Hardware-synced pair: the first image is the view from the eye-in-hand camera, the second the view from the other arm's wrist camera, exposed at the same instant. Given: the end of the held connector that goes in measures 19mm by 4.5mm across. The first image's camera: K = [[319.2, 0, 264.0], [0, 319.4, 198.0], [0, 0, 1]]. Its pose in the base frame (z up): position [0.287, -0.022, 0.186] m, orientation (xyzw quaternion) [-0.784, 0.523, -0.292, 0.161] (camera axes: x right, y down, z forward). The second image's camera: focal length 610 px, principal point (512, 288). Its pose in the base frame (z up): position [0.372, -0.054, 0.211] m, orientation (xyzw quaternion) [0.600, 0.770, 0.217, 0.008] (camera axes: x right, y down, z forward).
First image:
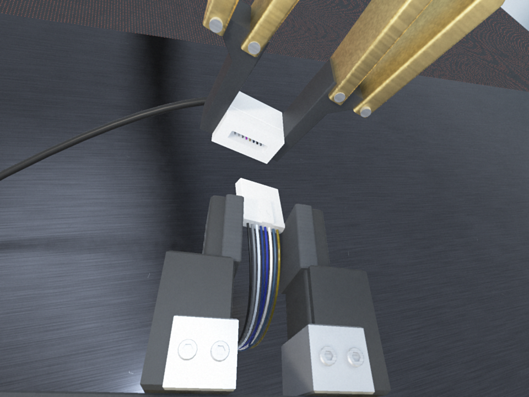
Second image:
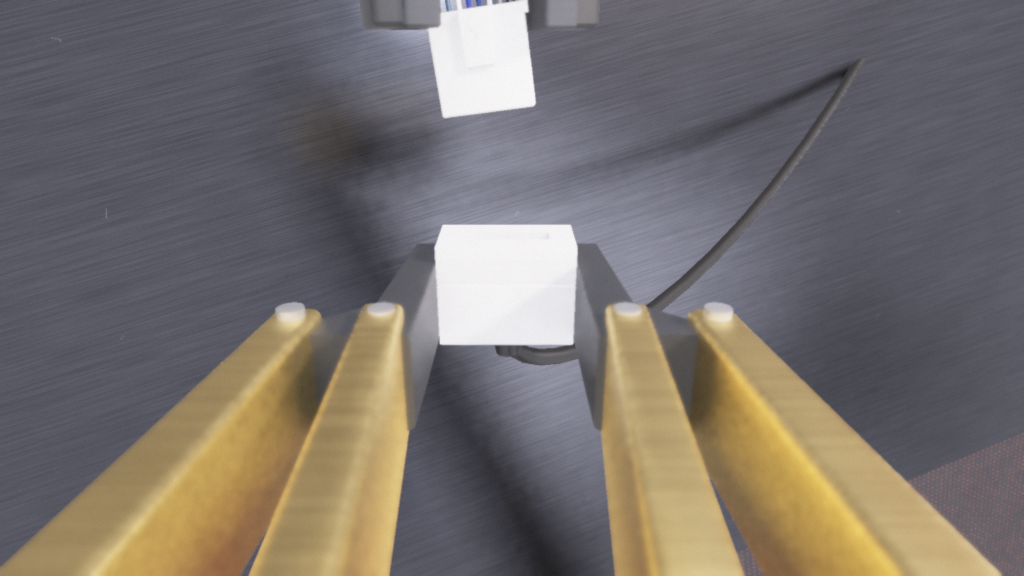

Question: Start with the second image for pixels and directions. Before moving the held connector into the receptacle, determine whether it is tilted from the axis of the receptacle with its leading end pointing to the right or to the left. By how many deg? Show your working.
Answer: Leading end at (489, 110)
10 mm back along its center line: (482, 59)
If it were straight, that would be at (488, 59)
The difference has a component of 6.7 px to the left
At about 5.01 px/mm, that's 6.7 / 5.01 = 1.3 mm
Its tail end leans asin(1.3 / 10) = 7° that way, so its leading end points to the right
=> Right, 7°
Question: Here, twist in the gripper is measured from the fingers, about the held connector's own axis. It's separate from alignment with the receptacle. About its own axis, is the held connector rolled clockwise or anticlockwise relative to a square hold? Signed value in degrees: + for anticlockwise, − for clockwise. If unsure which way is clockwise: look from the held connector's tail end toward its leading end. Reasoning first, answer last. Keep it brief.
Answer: Across its leading end, its midline runs from (444, 117) to (535, 104)
Square in the fingers, that would run from (444, 118) to (532, 103)
So it's rolled about 21° clockwise
=> -21
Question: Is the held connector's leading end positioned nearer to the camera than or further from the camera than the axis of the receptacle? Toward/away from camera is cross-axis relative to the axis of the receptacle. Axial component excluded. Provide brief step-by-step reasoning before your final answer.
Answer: The second image: leading end at (489, 110), receptacle at (506, 235)
The first image: leading end at (257, 186), receptacle at (248, 142)
Let g be the gap along the axis, d the offset away from the second image's camera, and s the offset to the right in the second image
s ≈ -3.4 mm
In the second image it looks 25.6 mm out along the axis: 0.95 g + 0.31 d = 25.6
In the first image it looks 4.1 mm across the axis (right is positive): -0.45 d - 0.89 s = 4.1
Solving: g = 27.7 mm, d = -2.4 mm
=> Nearer
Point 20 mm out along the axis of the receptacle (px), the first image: (247, 173)
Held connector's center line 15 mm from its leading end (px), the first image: (261, 216)
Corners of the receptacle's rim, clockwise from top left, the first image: (232, 130), (268, 146), (263, 153), (227, 137)
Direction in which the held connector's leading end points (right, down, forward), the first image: [-0.13, -0.83, 0.55]
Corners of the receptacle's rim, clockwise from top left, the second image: (464, 232), (548, 232), (549, 239), (462, 239)
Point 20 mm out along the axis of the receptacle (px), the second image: (506, 147)
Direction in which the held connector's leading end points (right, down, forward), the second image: [0.13, 0.91, 0.38]
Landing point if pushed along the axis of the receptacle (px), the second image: (491, 239)
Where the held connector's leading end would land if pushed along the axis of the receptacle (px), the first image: (256, 141)
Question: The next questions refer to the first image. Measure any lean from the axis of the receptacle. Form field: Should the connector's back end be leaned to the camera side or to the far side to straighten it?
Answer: The back end should be leaned 4° to the camera side.
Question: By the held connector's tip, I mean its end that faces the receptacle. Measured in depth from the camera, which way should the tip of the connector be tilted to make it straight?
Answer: Away from the camera
